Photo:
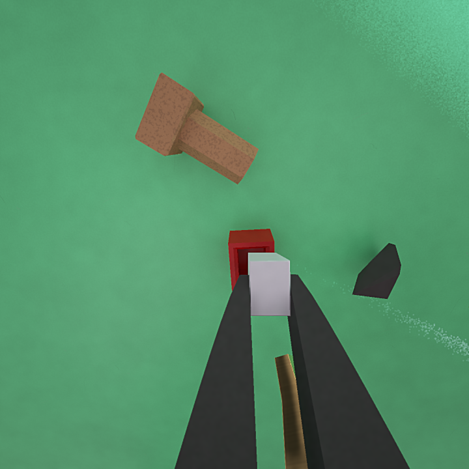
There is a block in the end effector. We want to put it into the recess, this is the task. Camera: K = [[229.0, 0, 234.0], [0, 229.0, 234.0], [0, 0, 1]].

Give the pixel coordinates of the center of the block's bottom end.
[262, 271]

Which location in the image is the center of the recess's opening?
[252, 267]

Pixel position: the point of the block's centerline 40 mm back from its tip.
[269, 287]

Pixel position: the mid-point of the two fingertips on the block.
[267, 280]

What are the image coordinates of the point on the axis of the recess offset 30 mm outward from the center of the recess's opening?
[255, 299]

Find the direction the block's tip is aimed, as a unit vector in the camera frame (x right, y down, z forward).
[0.05, 0.00, 1.00]

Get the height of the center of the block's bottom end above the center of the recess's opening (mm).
5.0 mm

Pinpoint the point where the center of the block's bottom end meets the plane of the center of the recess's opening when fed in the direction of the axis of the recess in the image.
[261, 267]

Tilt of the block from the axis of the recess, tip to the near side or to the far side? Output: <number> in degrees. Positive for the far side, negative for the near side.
21

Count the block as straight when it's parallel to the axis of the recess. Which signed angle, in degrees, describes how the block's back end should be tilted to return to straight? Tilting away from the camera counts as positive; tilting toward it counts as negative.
+21°
